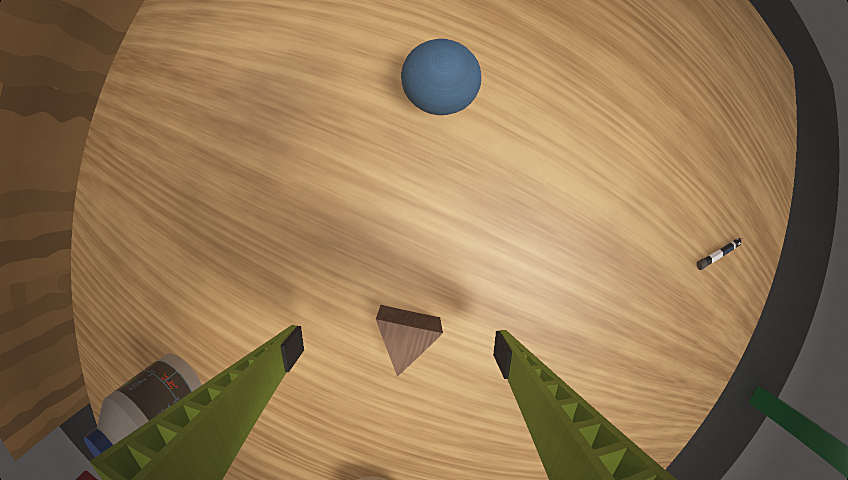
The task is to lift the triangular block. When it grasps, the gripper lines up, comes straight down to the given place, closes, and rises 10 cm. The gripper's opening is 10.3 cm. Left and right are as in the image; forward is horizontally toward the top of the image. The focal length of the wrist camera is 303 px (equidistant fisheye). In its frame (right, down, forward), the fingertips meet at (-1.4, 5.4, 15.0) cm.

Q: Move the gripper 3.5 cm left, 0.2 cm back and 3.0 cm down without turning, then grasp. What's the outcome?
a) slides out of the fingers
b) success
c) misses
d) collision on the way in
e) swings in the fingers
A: d

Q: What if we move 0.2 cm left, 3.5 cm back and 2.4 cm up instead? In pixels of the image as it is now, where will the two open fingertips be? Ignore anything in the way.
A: (296, 414) and (494, 421)

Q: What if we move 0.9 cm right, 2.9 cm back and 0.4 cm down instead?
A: (327, 378) and (503, 380)

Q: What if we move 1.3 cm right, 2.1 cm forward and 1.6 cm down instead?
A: (329, 293) and (511, 295)

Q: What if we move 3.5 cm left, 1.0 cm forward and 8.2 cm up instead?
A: (148, 391) and (439, 446)
